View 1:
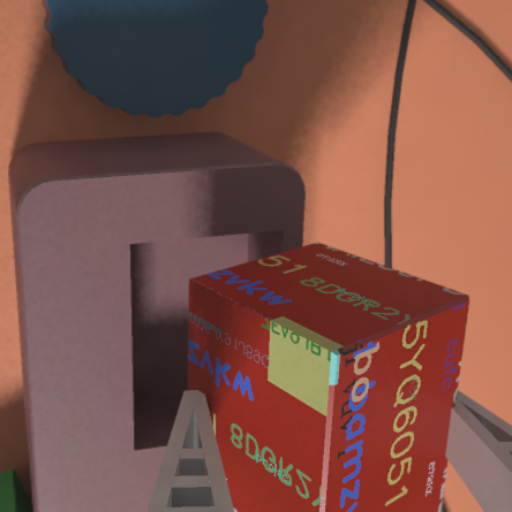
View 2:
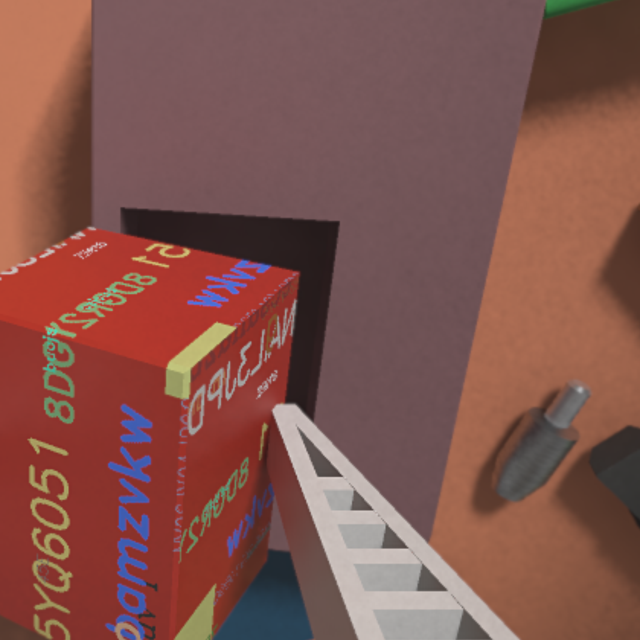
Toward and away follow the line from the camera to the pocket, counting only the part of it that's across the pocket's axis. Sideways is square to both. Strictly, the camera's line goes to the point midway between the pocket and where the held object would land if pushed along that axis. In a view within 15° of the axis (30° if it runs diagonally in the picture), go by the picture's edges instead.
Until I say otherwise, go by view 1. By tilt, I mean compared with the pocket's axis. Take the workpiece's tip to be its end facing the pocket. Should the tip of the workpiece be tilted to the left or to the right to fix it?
The tip should be tilted to the right.
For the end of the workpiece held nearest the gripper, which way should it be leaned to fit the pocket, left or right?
left
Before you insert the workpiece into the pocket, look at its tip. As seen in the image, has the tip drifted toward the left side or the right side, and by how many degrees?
The left side, 17.4 degrees
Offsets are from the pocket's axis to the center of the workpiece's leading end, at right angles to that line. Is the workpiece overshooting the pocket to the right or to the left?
right
